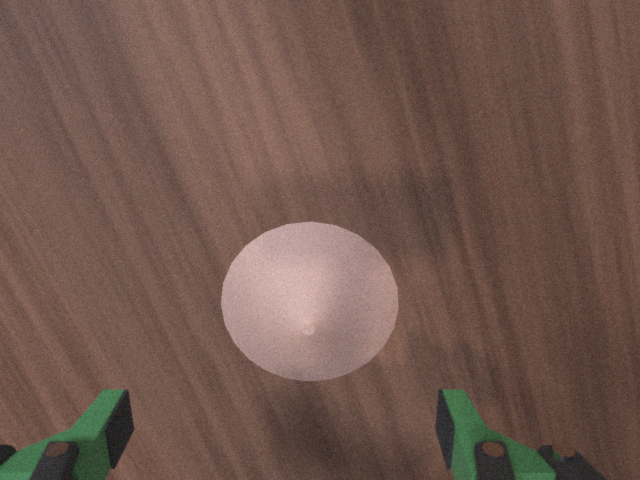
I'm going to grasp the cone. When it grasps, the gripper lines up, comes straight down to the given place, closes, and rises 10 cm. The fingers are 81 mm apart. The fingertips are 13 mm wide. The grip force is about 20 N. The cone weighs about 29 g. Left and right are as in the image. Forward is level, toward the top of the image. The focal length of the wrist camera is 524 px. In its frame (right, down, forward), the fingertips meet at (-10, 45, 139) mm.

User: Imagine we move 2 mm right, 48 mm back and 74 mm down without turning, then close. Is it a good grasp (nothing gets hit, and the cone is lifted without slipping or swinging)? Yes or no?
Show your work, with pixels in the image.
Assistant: Open fingertips: (209, 391) and (398, 391)
Their height above the table: 11 mm
Way in: clear.
Between the pads: nothing. They close 6 mm short of it.
Answer: No
